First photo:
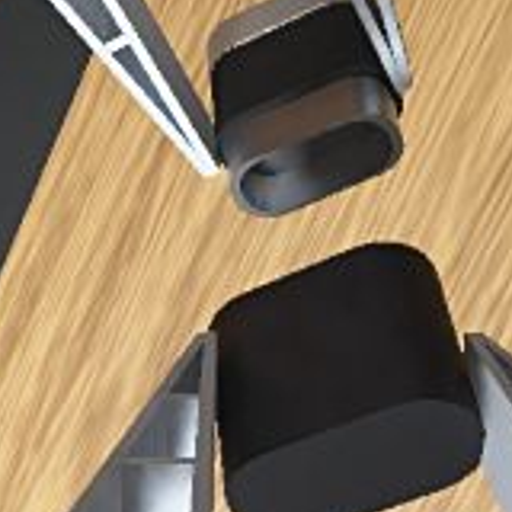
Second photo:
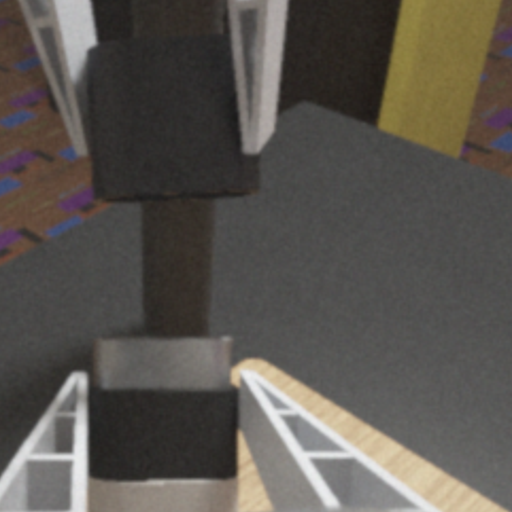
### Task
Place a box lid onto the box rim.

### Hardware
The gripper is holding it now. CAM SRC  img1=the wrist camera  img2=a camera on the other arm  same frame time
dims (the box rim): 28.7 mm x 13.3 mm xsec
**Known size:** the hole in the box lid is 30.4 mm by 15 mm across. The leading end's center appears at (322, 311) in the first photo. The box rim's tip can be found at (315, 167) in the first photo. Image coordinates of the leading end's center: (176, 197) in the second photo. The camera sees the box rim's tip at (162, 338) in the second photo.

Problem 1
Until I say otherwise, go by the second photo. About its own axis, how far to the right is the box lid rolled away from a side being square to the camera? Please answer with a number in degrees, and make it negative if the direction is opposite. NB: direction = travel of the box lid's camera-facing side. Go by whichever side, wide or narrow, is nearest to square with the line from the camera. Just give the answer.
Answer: 4
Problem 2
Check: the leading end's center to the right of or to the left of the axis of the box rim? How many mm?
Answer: Right, 3 mm
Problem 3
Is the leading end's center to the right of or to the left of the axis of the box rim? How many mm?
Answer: Right, 3 mm
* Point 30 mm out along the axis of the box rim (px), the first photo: (339, 304)
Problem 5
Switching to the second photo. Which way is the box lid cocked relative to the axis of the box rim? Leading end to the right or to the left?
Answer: Right
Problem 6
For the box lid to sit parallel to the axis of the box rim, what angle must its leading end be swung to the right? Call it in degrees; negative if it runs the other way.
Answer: -2
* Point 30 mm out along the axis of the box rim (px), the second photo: (162, 193)
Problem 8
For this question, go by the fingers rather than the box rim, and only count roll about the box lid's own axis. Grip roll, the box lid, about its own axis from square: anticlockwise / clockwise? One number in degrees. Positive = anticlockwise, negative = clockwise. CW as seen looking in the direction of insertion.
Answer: 26
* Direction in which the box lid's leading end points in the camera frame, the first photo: [-0.08, -0.68, 0.73]
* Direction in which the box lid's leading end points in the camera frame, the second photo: [0.05, 0.99, 0.12]
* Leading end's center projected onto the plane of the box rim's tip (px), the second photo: (175, 338)
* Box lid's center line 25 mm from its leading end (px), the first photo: (349, 445)
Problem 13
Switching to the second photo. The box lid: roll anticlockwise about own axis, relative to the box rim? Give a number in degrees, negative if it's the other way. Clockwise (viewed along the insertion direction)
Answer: -1
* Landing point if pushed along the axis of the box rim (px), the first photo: (301, 178)
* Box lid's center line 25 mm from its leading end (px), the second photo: (171, 72)
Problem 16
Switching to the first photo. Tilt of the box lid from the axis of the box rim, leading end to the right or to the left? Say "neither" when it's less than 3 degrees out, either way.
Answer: neither
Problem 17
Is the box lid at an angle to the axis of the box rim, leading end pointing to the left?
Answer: Yes
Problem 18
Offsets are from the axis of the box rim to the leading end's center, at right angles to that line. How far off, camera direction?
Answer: 2 mm too far from the camera.
